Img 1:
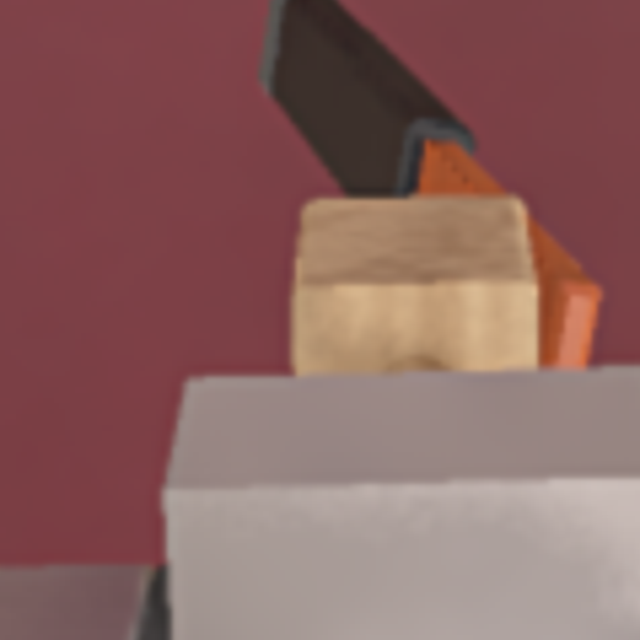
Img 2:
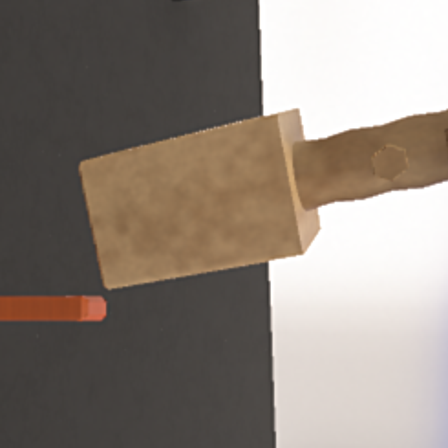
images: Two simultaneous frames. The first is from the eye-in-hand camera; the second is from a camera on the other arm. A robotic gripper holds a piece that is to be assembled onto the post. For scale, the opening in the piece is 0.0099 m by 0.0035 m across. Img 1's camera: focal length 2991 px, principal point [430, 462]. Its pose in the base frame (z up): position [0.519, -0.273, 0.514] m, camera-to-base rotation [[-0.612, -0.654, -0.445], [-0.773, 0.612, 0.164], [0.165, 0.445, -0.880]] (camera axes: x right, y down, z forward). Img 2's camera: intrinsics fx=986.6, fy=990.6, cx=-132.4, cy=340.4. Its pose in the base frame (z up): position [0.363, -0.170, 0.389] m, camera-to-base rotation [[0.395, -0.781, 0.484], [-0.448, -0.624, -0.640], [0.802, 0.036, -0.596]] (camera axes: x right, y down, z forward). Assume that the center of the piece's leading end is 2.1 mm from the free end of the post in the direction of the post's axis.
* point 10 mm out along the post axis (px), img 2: [187, 308]
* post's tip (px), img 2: [97, 308]
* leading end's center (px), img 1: [416, 351]
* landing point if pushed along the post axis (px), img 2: [97, 216]

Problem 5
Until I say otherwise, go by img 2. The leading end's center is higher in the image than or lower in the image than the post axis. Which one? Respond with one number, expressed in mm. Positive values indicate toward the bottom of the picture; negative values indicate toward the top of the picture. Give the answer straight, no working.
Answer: -10
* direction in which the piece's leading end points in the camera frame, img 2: [-0.85, 0.14, 0.52]
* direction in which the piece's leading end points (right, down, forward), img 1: [-0.01, -0.33, 0.94]

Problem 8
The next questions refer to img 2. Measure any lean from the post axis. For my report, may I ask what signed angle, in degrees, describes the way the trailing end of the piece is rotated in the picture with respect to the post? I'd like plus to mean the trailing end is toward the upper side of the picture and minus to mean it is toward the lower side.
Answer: +9°

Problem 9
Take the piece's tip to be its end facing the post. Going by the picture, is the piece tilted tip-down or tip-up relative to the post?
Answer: tip-down
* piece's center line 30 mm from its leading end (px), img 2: [413, 152]
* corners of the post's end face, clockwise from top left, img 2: [88, 299], [106, 299], [106, 317], [88, 317]
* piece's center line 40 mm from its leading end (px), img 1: [422, 587]

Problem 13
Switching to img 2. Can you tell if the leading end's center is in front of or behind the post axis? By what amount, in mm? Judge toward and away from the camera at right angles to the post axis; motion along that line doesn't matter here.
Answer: 0 mm
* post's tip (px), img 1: [569, 354]
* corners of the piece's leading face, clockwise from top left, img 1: [301, 199], [523, 193], [527, 498], [313, 504]
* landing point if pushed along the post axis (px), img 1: [410, 343]
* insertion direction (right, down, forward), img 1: [-0.18, -0.29, 0.94]

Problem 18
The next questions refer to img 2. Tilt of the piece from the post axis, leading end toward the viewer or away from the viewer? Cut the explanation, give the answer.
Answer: away

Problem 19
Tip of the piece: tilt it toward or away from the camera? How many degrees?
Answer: Toward, 3°

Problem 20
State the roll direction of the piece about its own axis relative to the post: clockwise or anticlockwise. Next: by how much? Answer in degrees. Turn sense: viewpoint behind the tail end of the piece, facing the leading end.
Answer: anticlockwise, 12°

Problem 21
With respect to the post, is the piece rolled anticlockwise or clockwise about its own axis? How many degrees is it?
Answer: anticlockwise, 12°
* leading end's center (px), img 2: [115, 215]
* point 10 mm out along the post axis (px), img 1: [606, 397]

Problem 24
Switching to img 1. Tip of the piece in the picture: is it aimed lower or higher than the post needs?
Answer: higher

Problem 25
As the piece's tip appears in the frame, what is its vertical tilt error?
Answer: Tip tilted up

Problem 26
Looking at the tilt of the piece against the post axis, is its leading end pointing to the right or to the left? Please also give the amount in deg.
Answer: right, 10°

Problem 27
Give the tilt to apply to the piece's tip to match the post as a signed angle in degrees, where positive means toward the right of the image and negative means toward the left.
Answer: -10°
